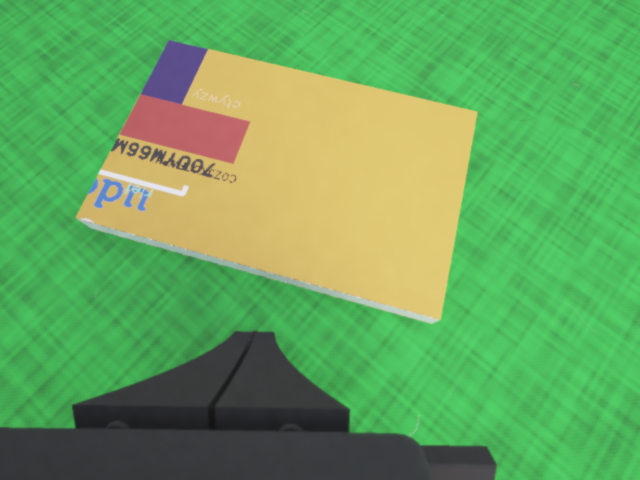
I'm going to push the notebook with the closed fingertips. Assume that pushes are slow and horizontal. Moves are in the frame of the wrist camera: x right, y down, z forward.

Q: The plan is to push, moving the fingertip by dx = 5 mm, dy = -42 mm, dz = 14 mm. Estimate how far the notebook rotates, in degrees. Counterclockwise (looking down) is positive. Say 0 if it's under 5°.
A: 0
